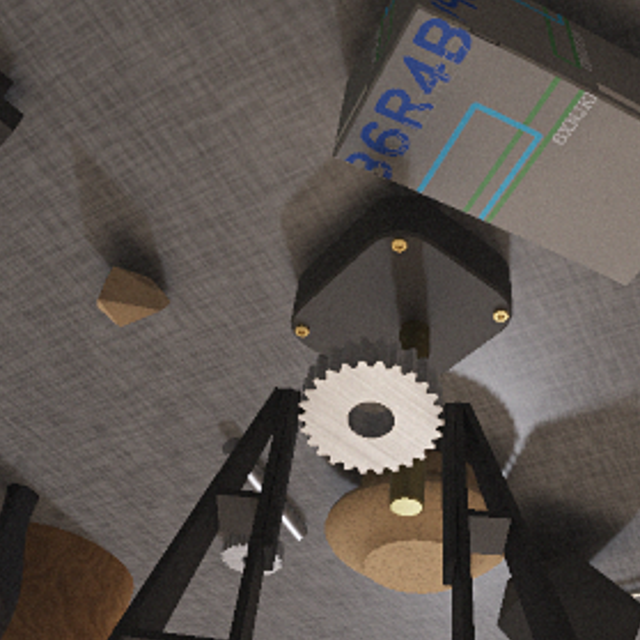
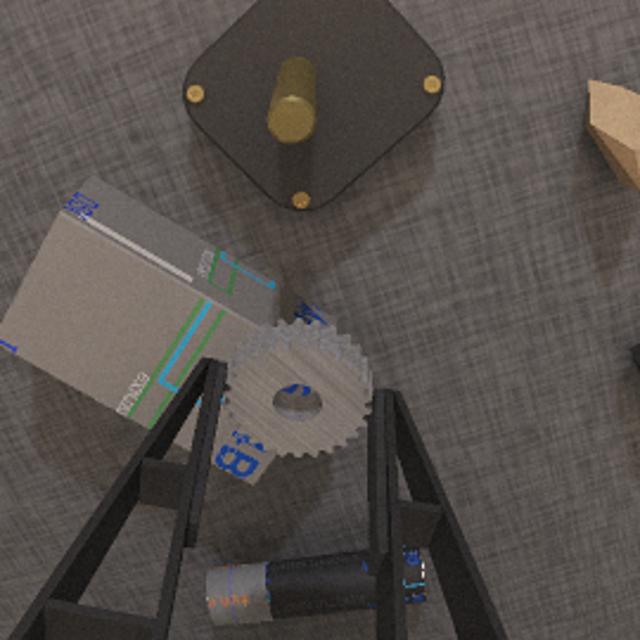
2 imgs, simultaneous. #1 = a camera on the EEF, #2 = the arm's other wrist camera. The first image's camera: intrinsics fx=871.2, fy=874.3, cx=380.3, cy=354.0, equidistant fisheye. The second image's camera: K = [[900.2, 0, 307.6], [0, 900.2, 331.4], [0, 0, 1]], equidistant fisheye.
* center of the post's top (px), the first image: [406, 507]
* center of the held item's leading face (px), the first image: [373, 395]
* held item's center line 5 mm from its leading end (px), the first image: [371, 412]
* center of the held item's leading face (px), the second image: [299, 377]
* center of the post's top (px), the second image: [291, 121]
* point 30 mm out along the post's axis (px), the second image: [286, 164]
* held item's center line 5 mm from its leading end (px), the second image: [298, 395]
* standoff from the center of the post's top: 5.0 mm
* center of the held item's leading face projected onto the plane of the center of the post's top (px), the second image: [299, 364]
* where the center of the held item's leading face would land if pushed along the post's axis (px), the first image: [374, 374]
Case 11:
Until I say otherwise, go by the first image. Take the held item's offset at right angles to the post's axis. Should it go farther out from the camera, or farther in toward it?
Farther out from the camera, 44.0 mm.
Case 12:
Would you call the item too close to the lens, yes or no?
Yes
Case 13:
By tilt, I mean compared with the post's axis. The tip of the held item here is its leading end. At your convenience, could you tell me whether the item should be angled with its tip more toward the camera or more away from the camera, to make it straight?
Toward
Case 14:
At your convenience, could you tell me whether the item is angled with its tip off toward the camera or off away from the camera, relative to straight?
Away
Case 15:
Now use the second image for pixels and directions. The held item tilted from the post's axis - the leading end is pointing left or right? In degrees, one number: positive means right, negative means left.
2
